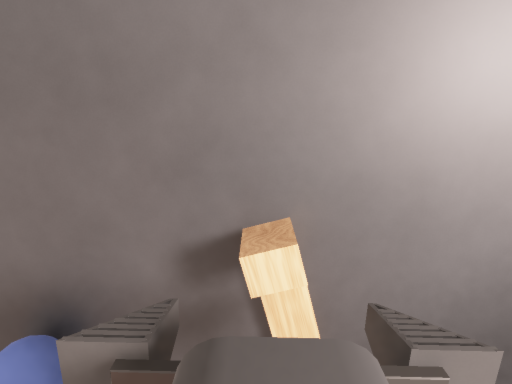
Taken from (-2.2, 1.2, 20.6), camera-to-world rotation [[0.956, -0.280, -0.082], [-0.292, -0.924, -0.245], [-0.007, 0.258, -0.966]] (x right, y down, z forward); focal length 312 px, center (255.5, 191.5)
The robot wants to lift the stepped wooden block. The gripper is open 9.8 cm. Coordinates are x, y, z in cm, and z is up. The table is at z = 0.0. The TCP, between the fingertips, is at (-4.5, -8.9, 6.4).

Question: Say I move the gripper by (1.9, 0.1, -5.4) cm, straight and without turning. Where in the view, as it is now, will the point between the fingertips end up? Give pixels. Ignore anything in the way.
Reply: (295, 255)

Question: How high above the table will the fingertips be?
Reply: 1.1 cm

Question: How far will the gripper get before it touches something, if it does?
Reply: All the way
